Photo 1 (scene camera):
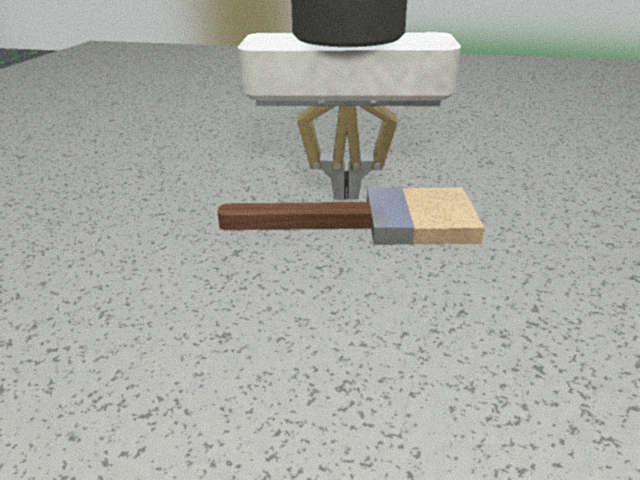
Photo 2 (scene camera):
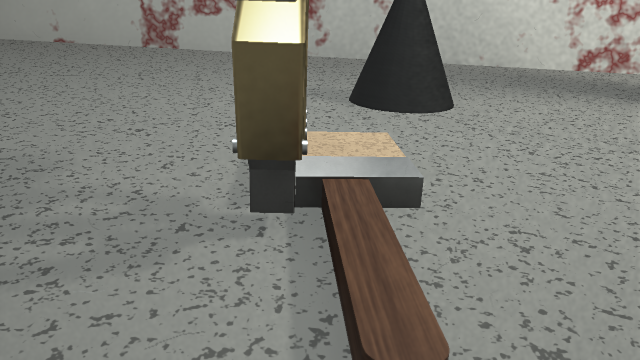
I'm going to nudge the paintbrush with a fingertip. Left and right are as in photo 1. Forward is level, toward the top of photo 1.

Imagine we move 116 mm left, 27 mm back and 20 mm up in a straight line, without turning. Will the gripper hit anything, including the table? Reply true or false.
false
